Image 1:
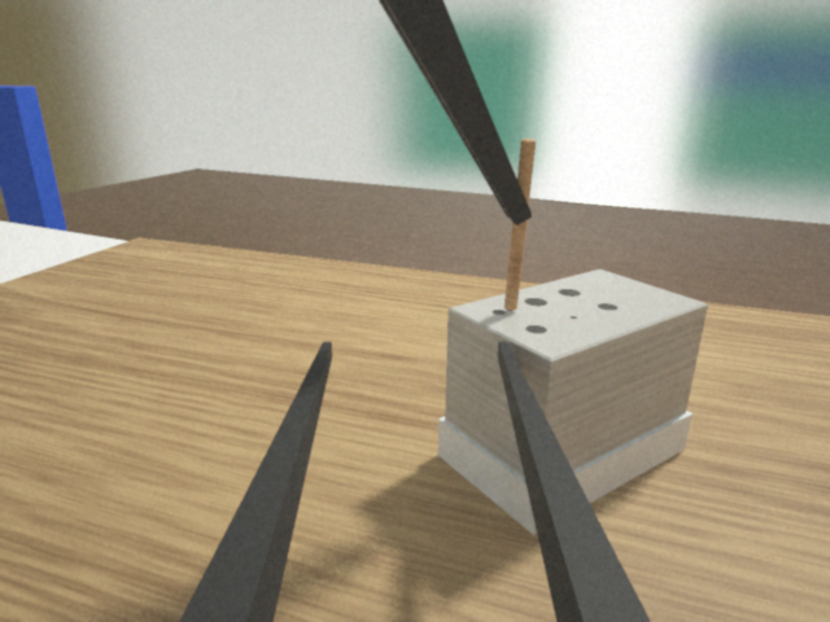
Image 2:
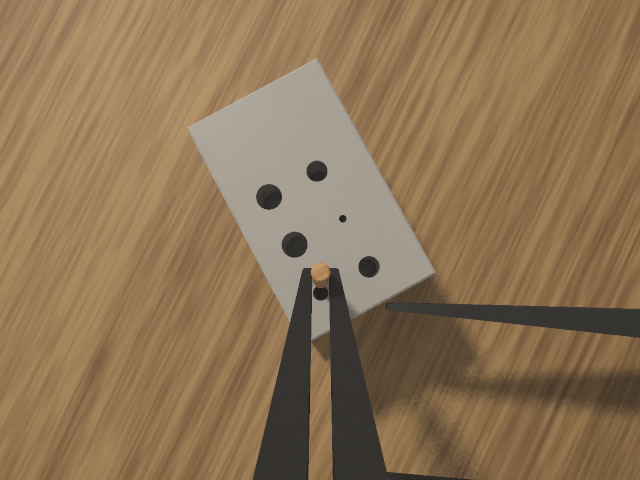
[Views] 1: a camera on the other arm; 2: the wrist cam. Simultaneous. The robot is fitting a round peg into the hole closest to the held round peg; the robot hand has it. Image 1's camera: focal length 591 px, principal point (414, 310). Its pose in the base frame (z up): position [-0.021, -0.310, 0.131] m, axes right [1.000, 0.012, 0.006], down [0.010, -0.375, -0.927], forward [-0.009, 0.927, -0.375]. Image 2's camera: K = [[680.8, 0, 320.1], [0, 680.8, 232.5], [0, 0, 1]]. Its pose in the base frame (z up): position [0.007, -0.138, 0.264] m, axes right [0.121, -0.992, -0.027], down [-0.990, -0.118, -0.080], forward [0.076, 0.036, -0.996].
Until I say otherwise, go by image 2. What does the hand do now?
Shift the round peg 3.7 mm down in the image. Then push it straight in.
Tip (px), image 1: (510, 308)
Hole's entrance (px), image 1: (499, 312)
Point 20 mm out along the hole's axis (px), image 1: (503, 252)
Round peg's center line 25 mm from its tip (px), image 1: (518, 233)
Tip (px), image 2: (320, 280)
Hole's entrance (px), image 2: (320, 293)
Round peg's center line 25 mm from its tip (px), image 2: (320, 277)
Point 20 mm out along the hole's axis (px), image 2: (318, 293)
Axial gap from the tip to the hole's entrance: 1.1 mm
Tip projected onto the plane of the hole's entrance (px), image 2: (320, 280)
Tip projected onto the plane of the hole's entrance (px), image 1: (510, 311)

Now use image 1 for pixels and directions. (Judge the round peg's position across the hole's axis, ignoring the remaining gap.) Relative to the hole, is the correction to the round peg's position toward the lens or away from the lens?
Toward the lens

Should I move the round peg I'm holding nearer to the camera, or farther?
I should move it nearer.
